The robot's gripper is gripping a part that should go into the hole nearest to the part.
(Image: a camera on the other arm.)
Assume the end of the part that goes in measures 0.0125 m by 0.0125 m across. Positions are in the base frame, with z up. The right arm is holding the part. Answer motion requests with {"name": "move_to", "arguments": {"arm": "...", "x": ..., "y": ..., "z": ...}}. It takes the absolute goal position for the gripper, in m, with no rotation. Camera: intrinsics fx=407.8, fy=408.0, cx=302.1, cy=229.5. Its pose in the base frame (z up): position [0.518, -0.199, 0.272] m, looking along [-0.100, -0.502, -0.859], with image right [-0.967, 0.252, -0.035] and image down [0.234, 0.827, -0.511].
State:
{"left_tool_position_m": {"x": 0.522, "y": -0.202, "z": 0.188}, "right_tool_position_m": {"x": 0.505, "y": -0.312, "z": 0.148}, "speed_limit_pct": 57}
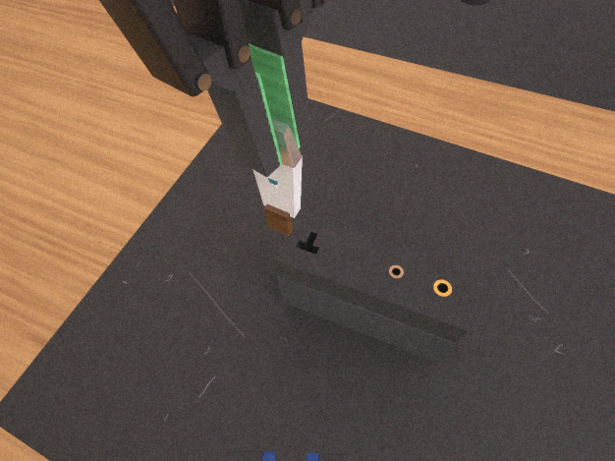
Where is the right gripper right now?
{"x": 0.505, "y": -0.312, "z": 0.148}
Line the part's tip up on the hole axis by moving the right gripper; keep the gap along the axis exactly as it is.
{"name": "move_to", "arguments": {"arm": "right", "x": 0.491, "y": -0.312, "z": 0.148}}
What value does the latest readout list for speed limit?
57%
